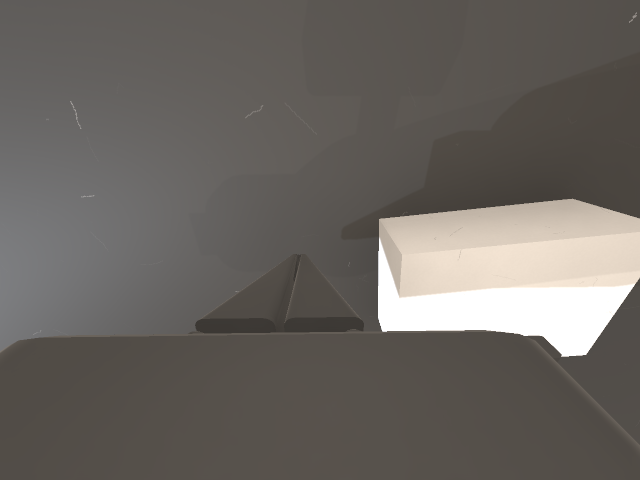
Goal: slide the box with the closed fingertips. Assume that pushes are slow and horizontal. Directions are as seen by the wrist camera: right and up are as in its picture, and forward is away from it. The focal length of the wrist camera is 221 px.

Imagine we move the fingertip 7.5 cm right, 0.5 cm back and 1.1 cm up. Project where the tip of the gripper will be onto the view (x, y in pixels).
(460, 236)

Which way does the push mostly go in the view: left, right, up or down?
right

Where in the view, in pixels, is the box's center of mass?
(481, 285)

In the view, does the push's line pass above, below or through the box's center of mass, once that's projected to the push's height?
Above it

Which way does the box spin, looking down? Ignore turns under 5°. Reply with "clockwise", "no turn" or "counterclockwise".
clockwise

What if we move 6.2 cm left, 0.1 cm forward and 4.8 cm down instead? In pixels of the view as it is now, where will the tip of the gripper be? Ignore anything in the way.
(174, 356)

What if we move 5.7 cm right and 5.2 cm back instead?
(503, 277)

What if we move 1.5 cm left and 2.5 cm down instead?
(269, 309)

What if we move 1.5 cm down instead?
(299, 290)

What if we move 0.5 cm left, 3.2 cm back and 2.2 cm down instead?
(275, 332)

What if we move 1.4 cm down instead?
(299, 288)
